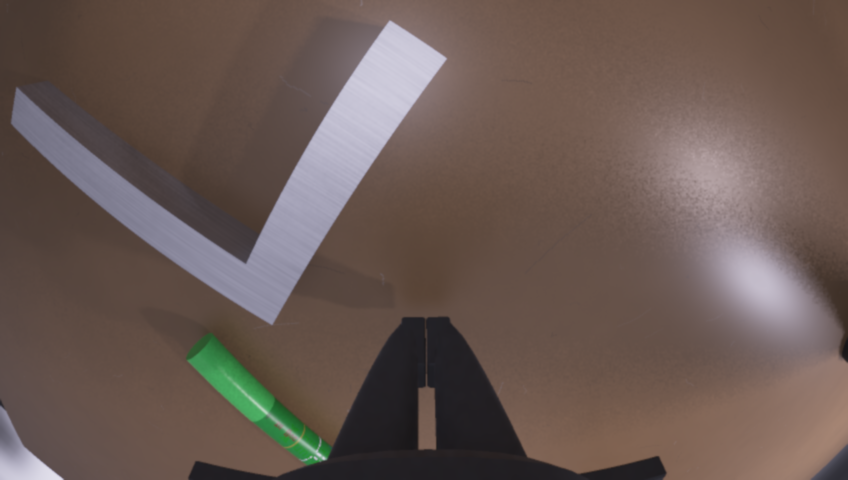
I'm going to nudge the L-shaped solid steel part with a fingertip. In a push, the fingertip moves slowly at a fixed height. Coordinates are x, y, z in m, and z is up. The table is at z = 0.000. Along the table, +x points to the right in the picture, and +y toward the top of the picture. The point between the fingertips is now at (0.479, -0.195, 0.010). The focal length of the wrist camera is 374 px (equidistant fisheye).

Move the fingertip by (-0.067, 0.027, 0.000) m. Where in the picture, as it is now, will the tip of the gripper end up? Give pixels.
(222, 256)

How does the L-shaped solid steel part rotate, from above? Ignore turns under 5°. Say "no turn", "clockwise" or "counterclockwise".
clockwise

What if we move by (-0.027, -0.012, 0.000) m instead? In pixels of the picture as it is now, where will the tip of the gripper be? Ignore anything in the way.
(349, 354)

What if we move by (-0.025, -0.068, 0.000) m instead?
(370, 442)
